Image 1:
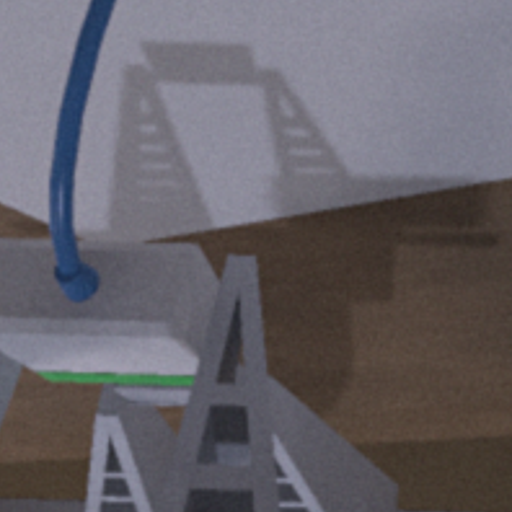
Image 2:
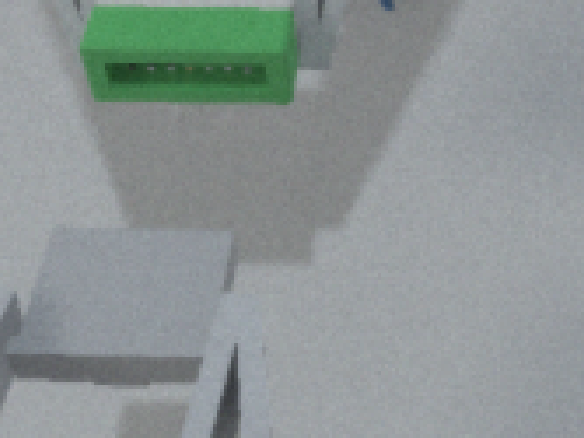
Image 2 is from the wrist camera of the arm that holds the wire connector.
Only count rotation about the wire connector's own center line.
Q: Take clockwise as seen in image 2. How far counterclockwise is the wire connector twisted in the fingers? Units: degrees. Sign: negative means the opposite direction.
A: 0

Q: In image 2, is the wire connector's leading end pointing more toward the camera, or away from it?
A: away
